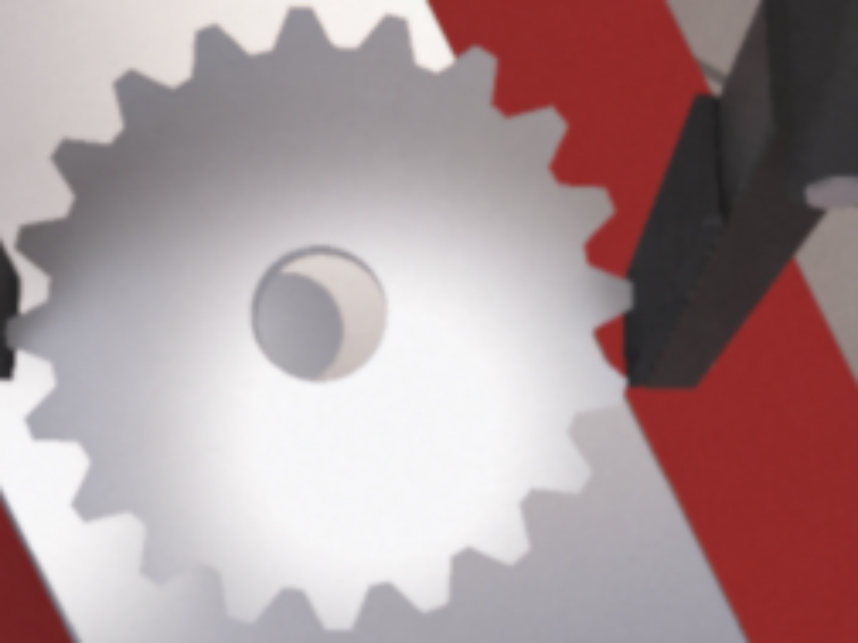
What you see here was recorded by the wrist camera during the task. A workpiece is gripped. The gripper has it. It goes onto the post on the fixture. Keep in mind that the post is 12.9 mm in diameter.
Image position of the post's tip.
[287, 328]
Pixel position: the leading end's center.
[322, 321]
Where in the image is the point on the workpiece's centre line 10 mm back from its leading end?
[319, 314]
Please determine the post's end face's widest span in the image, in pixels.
116
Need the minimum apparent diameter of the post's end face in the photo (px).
113
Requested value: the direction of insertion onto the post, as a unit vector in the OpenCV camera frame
[-0.21, 0.08, 0.97]
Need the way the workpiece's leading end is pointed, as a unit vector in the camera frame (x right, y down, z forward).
[0.00, 0.05, 1.00]
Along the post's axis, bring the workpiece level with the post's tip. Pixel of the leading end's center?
[290, 337]
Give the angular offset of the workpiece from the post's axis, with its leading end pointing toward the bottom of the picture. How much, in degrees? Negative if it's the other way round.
-2
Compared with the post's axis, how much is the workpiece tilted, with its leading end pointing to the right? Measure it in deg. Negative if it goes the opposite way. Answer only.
12
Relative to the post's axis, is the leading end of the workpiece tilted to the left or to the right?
right
